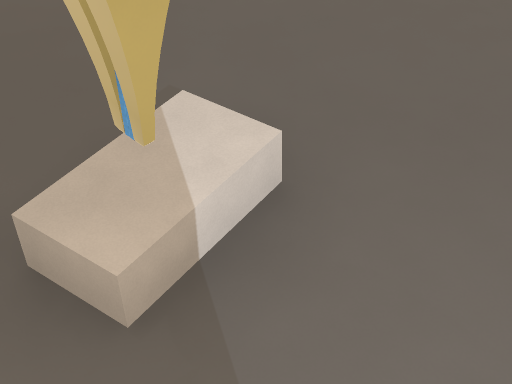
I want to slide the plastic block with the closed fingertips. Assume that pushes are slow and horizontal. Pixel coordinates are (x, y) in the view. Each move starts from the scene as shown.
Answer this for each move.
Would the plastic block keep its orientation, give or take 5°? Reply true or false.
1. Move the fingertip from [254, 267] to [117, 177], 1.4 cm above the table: false
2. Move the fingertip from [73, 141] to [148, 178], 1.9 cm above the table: true
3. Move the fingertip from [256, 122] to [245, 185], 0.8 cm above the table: false
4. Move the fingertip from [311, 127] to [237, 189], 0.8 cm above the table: false
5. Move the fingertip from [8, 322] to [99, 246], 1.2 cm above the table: true
